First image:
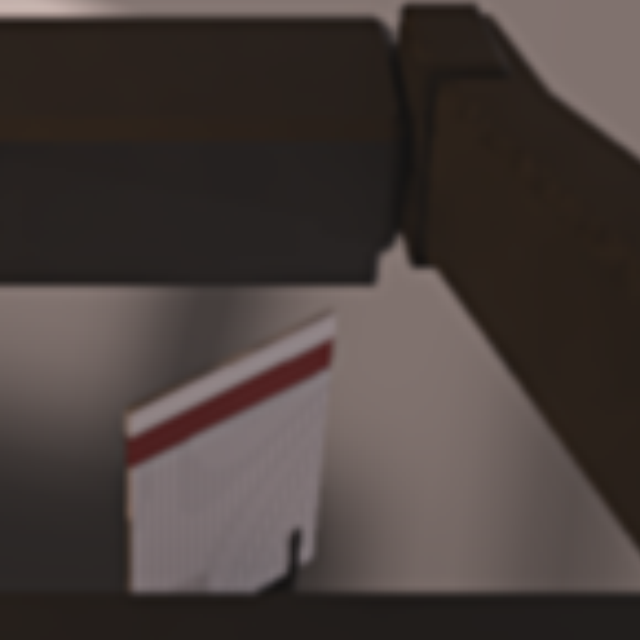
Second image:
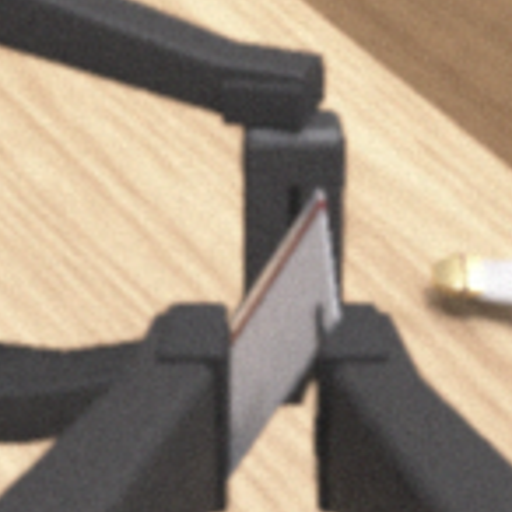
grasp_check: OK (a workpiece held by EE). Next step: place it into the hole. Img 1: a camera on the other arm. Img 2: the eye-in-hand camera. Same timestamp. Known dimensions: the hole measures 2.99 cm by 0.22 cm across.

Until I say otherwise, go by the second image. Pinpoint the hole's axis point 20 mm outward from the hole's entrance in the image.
[296, 306]
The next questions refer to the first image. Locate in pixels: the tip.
[234, 359]
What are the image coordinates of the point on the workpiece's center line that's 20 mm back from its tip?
[230, 465]
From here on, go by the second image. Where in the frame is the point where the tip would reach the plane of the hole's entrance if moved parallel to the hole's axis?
[275, 226]
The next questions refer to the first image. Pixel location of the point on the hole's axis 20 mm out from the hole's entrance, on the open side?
[172, 350]
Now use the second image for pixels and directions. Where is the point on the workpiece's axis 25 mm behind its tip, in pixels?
[276, 322]
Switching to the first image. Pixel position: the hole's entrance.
[172, 231]
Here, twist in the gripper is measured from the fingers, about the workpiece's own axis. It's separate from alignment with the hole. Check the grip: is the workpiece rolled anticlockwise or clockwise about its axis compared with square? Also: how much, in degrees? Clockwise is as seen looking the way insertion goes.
30.9 degrees clockwise
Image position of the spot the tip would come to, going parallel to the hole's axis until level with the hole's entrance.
[238, 254]
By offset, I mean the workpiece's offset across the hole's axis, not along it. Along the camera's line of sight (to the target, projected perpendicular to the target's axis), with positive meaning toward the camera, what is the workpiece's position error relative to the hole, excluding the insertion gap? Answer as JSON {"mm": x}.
{"mm": 3.2}
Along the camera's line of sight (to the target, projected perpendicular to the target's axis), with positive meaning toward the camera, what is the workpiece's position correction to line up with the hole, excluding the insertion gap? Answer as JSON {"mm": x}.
{"mm": -3.2}
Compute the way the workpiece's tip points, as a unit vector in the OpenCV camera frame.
[0.00, -0.82, -0.58]
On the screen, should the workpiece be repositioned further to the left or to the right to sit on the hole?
It should be repositioned further to the left.
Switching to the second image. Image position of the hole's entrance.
[293, 263]
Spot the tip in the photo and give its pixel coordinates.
[275, 261]
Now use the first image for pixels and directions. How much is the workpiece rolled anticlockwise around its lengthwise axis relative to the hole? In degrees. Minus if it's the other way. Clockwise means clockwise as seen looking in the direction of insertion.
-30.9
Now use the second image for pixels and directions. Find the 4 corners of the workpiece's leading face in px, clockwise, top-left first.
[317, 191], [322, 194], [236, 327], [231, 324]
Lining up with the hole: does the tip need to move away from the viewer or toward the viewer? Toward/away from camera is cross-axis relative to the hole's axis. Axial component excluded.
away
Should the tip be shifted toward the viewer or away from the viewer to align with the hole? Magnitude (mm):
7.4 mm away
